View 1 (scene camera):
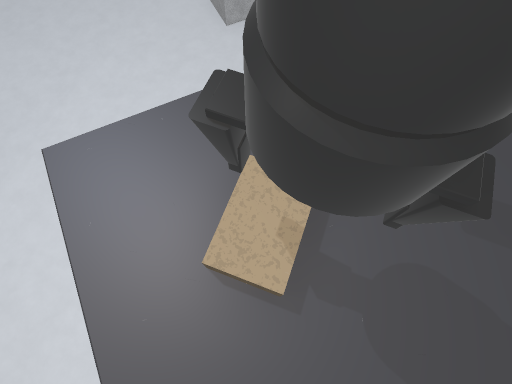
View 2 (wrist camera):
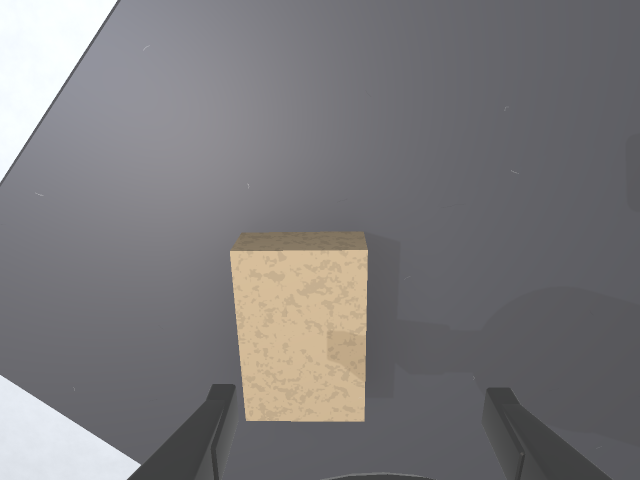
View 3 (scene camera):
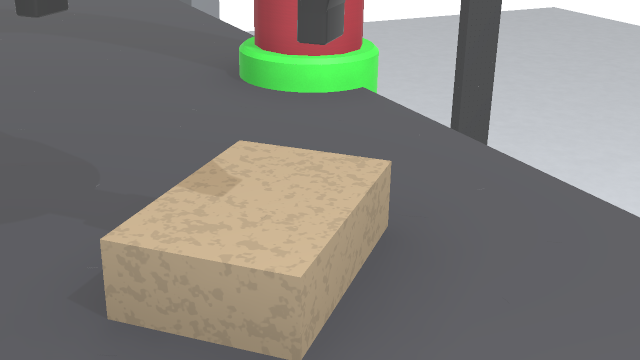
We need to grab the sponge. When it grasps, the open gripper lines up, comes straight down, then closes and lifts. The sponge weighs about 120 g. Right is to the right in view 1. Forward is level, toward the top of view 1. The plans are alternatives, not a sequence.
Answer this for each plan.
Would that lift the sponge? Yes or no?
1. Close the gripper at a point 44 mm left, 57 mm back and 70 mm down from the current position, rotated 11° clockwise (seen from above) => No
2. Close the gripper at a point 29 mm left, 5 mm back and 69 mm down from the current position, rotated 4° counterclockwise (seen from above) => Yes
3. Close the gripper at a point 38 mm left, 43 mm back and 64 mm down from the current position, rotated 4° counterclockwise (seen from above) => Yes
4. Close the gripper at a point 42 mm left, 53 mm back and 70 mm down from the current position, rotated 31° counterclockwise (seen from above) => No
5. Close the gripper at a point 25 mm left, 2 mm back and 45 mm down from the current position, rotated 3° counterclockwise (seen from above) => No
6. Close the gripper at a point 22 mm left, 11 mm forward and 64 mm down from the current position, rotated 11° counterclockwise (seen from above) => Yes
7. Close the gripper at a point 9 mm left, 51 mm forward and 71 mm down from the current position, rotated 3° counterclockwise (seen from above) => No
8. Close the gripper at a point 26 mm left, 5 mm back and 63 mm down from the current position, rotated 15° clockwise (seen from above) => Yes
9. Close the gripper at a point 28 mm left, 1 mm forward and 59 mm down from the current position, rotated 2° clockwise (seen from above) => Yes
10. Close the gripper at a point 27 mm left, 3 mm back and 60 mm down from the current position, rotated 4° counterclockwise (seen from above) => Yes
